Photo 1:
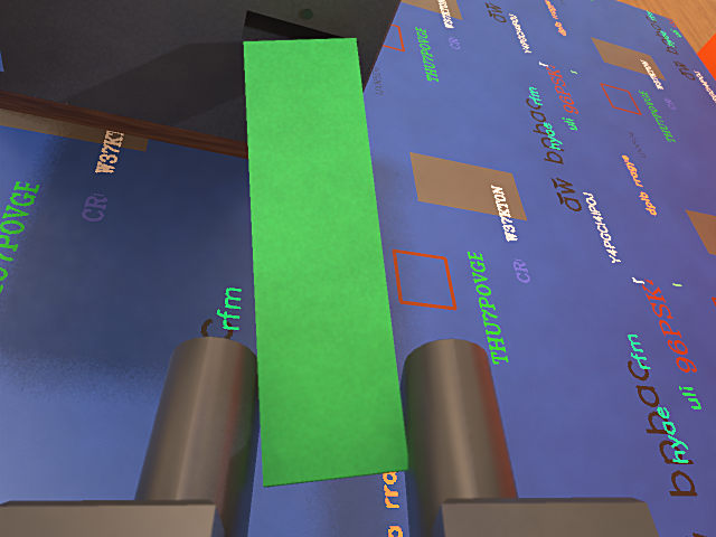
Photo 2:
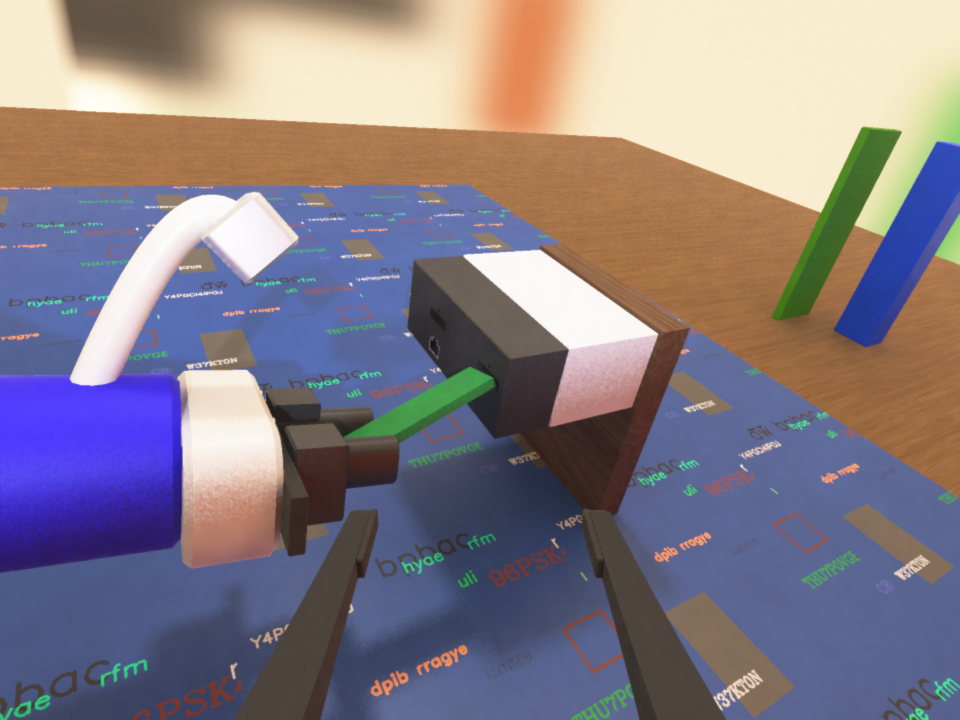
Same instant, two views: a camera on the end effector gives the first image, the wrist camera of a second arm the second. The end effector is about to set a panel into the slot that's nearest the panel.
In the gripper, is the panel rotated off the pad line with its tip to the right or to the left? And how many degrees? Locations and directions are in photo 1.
left, 6.0°
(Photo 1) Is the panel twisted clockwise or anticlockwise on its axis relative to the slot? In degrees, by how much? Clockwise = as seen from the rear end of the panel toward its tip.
anticlockwise, 16.0°
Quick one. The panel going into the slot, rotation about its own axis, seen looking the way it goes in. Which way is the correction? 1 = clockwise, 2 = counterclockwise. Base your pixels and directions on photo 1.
1
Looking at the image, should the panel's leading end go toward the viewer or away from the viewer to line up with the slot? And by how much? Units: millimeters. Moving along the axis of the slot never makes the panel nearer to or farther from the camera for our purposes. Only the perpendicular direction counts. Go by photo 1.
away, 0.3 mm
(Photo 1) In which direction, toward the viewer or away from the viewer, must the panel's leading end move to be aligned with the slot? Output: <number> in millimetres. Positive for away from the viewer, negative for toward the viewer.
+0.3
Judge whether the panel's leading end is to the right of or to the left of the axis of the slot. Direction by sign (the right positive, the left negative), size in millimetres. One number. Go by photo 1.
+0.1
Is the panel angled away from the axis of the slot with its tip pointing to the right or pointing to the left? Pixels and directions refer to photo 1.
left
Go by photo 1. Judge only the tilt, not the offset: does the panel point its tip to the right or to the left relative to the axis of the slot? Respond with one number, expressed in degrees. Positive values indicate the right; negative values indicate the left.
-5.2
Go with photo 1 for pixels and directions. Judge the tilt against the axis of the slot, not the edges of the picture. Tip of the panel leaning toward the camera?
Yes
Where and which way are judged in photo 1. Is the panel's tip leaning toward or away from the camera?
It's leaning toward the camera.
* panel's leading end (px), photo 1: (300, 48)
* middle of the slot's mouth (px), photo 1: (300, 40)
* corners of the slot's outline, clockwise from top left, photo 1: (247, 10), (358, 41), (349, 67), (241, 38)
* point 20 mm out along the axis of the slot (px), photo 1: (298, 104)
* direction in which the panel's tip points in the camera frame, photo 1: [-0.11, -0.94, 0.33]
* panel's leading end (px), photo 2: (482, 376)
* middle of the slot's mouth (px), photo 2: (487, 375)
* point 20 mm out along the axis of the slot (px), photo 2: (454, 381)
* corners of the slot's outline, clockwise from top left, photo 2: (478, 359), (499, 382), (497, 392), (477, 369)
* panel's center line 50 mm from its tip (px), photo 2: (401, 422)
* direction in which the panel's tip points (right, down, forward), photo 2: [0.79, -0.44, 0.42]
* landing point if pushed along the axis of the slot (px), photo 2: (488, 375)
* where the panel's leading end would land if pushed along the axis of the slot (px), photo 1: (300, 38)
